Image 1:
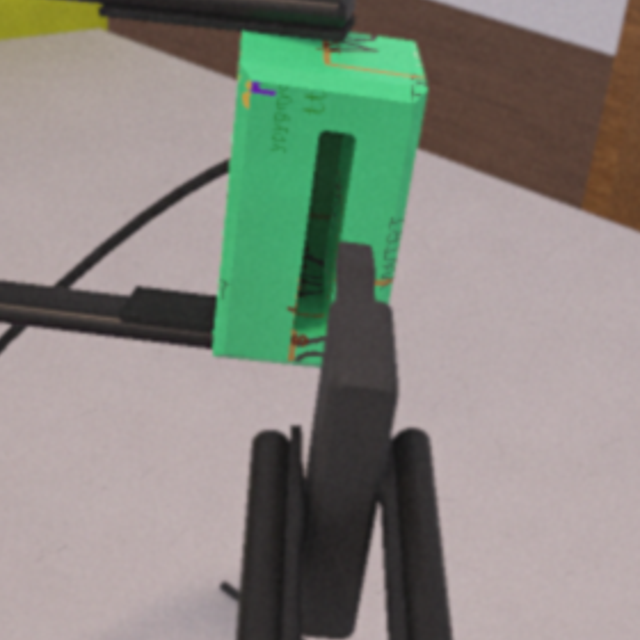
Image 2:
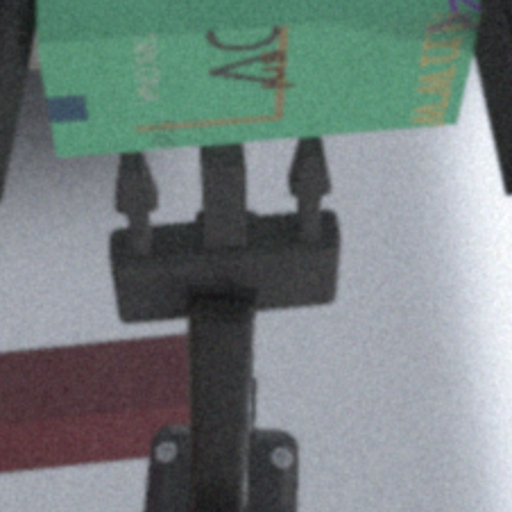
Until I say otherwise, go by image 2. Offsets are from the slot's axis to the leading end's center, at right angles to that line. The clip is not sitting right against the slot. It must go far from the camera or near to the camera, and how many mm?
Near to the camera, by 1.9 mm.

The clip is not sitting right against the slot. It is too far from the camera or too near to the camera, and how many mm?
Too far from the camera, by 1.9 mm.

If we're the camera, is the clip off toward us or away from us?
away from us

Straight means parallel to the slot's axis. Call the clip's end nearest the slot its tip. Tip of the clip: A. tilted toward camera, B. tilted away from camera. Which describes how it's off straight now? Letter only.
B

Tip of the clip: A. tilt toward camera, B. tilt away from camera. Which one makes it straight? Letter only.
A

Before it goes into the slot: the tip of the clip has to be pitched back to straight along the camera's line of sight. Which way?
Toward the lens

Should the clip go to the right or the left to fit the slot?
It should go to the right.

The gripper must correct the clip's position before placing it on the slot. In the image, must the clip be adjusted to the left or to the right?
To the right
